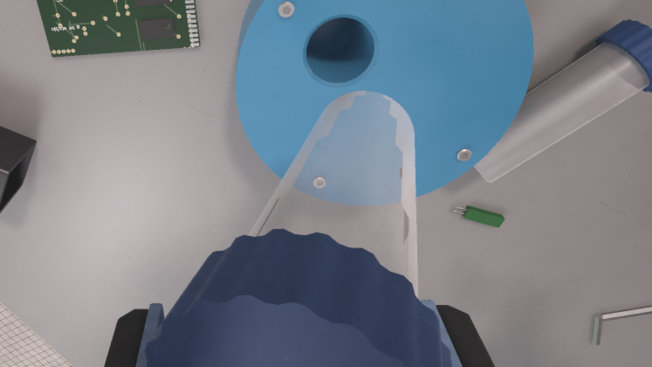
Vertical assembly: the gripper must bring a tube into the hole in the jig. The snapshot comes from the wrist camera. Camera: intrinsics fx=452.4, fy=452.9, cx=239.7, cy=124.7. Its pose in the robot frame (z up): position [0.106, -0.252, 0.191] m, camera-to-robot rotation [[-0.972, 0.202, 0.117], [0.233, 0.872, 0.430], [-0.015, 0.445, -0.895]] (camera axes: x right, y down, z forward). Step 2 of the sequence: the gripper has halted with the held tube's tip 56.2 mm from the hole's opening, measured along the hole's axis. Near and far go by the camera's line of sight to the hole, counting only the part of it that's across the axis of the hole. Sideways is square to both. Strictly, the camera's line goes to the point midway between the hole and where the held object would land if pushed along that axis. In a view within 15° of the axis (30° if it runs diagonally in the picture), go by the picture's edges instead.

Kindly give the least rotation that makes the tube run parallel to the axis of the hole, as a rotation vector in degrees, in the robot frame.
[-11, -17, 0]
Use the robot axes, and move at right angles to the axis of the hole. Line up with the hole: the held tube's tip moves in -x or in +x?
-x
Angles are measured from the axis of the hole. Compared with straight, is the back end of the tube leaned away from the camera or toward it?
Toward the camera
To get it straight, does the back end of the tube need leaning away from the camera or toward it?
Away from the camera
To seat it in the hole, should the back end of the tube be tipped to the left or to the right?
right
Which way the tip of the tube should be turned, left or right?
It should be turned to the left.
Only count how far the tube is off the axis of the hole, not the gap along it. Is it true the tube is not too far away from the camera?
No
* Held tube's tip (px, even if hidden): [364, 135]
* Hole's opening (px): [340, 52]
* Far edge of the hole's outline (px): [355, 79]
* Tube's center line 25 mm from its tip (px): [352, 178]
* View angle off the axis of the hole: 21 degrees
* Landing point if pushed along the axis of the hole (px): [327, 61]
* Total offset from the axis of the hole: 6 mm
